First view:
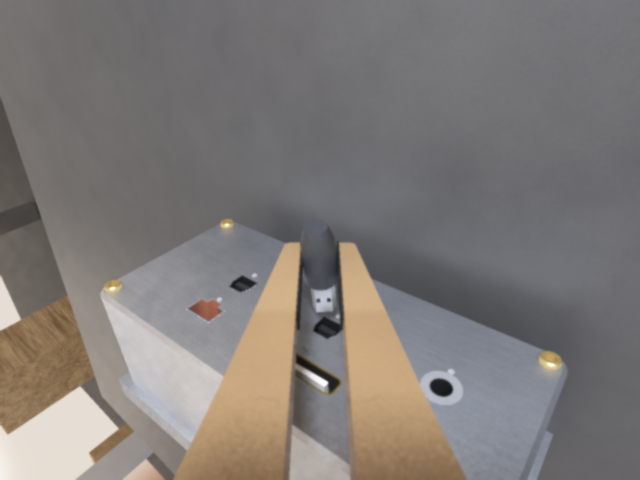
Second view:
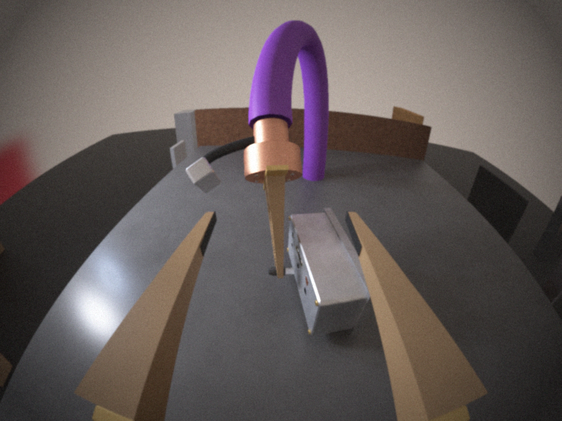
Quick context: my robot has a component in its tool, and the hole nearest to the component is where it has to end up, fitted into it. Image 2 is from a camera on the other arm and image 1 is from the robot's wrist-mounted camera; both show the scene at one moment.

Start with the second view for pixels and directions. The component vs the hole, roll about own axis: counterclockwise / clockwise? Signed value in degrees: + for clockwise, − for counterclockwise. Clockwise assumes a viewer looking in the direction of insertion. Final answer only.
-38
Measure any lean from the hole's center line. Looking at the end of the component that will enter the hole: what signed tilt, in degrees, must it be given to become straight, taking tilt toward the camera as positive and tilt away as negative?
4°
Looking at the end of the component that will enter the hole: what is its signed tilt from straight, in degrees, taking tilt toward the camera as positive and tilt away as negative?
-4°
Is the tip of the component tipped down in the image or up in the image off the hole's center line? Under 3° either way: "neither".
down
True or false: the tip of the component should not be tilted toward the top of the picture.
False
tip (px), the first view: (324, 304)
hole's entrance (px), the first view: (327, 328)
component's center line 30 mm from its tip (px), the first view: (316, 235)
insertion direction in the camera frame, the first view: [0.03, 0.85, 0.53]
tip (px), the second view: (293, 270)
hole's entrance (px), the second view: (298, 266)
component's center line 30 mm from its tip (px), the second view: (270, 271)
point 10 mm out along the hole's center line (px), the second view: (290, 266)
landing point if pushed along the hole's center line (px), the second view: (298, 270)
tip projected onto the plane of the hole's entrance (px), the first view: (325, 317)
